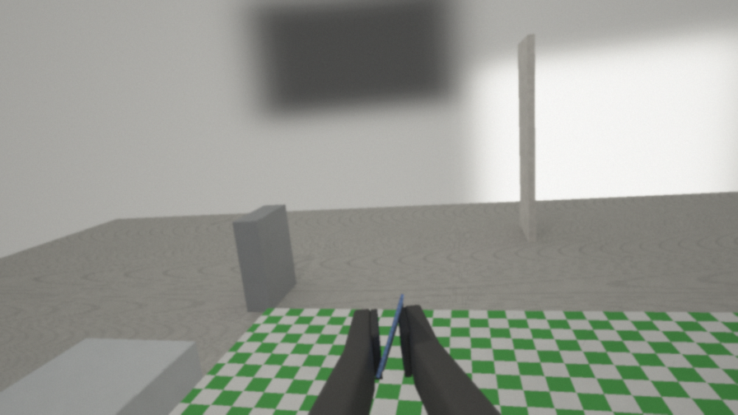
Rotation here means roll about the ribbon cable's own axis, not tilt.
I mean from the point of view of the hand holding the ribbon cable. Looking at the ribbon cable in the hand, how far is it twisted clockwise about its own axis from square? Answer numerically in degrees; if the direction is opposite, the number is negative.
22.7
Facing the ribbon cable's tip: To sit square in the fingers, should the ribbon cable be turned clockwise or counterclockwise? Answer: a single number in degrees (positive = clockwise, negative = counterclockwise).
22.7
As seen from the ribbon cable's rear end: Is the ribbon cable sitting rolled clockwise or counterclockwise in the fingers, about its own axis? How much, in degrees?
clockwise, 22.7°
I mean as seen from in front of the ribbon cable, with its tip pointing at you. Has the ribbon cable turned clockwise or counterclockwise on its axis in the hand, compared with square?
counterclockwise
